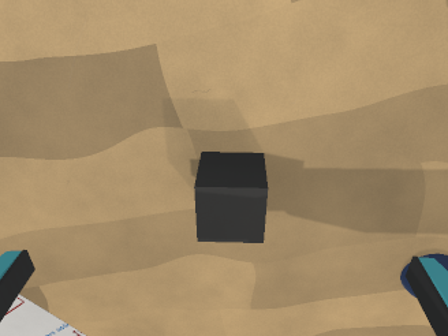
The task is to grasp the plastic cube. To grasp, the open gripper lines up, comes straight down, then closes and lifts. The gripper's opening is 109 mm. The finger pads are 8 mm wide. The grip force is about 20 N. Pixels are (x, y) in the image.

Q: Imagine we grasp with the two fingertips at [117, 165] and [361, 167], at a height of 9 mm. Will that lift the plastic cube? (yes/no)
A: yes
